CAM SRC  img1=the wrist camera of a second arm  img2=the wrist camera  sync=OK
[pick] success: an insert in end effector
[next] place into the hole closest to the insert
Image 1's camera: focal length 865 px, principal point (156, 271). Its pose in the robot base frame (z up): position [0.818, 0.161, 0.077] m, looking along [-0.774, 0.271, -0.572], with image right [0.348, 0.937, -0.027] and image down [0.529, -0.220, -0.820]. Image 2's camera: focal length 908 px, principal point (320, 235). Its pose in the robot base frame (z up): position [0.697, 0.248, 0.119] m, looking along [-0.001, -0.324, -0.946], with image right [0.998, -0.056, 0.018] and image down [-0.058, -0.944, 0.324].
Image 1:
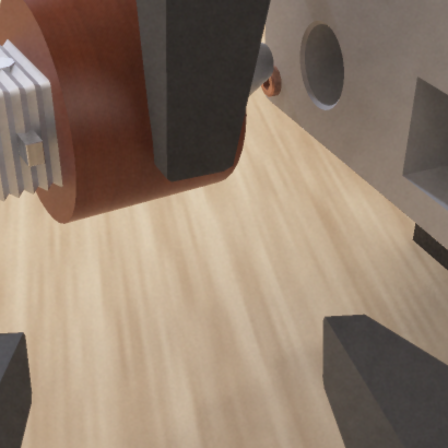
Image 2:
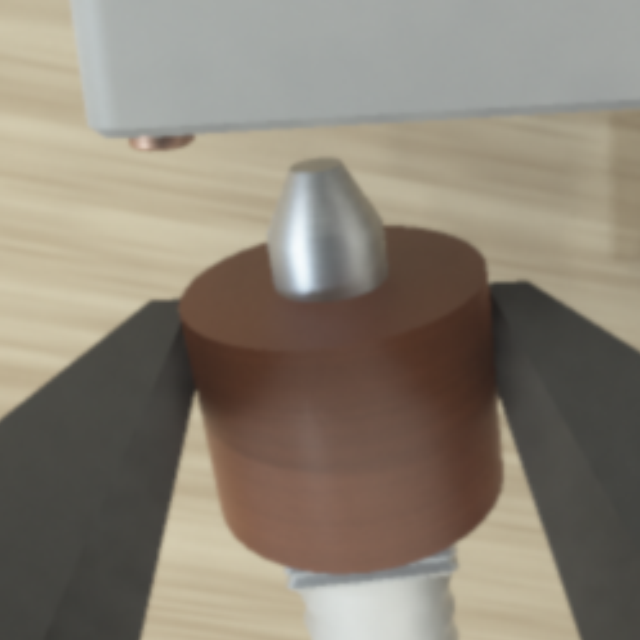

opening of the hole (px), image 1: (321, 66)
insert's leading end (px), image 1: (264, 60)
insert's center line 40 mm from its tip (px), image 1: (30, 112)
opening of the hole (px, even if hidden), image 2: (338, 79)
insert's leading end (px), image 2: (315, 165)
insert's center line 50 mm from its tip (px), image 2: (370, 546)
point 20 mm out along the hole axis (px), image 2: (347, 256)
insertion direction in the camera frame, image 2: [-0.06, -0.94, -0.32]
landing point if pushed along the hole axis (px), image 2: (310, 82)
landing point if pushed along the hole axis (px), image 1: (312, 52)
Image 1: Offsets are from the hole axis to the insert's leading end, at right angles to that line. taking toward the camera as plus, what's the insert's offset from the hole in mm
-2 mm
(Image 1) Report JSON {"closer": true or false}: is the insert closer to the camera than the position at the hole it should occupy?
{"closer": false}
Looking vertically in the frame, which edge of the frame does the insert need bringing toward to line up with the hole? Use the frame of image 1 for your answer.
The bottom edge
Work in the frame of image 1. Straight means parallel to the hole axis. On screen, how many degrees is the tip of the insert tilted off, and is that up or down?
2°, up
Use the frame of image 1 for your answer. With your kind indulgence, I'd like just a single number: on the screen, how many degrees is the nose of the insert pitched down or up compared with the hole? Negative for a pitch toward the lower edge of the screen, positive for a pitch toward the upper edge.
+2°
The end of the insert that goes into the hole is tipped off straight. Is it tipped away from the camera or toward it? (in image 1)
away
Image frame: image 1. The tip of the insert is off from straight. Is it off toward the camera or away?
away
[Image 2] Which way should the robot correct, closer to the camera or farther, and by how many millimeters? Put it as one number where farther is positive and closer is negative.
+1 mm
